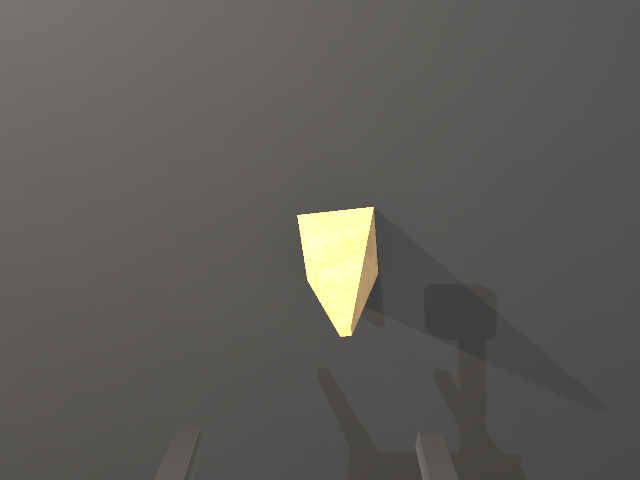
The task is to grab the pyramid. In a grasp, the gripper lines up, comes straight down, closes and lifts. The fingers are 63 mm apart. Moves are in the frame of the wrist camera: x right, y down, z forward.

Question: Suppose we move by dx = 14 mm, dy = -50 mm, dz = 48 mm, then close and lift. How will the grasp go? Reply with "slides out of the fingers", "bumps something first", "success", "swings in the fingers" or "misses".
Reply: misses

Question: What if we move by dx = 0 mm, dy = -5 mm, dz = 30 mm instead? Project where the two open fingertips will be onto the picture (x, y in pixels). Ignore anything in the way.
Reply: [225, 383] and [397, 385]

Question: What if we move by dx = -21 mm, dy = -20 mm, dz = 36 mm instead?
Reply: [174, 337] and [339, 340]

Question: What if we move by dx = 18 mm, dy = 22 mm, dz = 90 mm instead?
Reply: [286, 395] and [410, 397]

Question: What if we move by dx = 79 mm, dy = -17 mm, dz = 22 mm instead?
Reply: [446, 356] and [628, 358]

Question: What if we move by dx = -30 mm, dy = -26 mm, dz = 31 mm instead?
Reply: [143, 326] and [314, 329]

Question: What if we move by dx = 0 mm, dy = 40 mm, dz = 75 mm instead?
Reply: [246, 446] and [379, 448]

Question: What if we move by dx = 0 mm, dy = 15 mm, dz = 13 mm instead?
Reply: [213, 462] and [407, 465]
